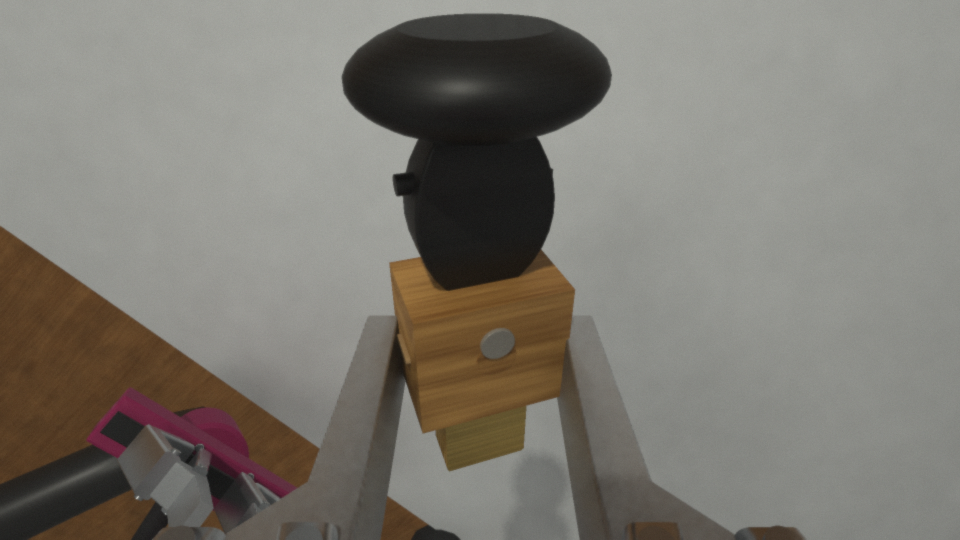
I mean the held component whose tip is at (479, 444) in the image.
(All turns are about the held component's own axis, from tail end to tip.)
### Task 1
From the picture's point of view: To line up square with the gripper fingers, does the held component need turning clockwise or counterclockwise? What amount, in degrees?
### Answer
clockwise, 19.2 deg

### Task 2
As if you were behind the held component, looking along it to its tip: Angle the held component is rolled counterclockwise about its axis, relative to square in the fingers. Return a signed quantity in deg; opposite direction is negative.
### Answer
19.2

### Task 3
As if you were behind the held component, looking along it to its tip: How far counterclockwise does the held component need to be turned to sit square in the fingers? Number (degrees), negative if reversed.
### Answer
-19.2
